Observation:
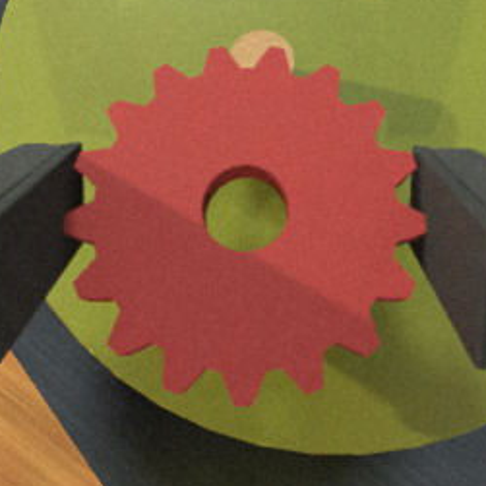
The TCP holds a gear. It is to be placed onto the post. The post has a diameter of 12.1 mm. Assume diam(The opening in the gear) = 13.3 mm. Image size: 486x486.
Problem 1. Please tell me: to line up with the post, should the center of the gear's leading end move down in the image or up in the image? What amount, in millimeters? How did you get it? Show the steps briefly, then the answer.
Bottom at (246, 217), post at (261, 60)
Gap along the axis ≈ 4.9 mm
Pushed straight on, it lands at (247, 220)
Its miss has a component of 160.4 px down in the image
Scale that way ≈ 5.44 px/mm
Offset = 160.4 / 5.44 = 29.5 mm
Answer: 29.5 mm up
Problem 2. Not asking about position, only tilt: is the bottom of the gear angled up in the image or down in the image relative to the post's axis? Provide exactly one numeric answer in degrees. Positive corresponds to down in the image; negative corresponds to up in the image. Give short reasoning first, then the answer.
Bottom at (246, 217)
10 mm back along its center line: (245, 205)
If it were straight, that would be at (245, 209)
The difference has a component of 4.2 px up in the image
At about 6.72 px/mm, that's 4.2 / 6.72 = 0.6 mm
Its rear end leans asin(0.6 / 10) = 3° that way, so its bottom points down in the image
Answer: 3
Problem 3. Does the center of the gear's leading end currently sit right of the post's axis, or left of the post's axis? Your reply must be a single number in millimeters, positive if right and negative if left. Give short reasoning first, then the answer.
Bottom at (246, 217), post at (261, 60)
Gap along the axis ≈ 4.9 mm
Pushed straight on, it lands at (247, 220)
Its miss has a component of 13.8 px left
Scale that way ≈ 5.59 px/mm
Offset = 13.8 / 5.59 = 2.5 mm
Answer: -2.5
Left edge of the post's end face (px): (229, 60)
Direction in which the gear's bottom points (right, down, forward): [0.00, 0.36, 0.93]
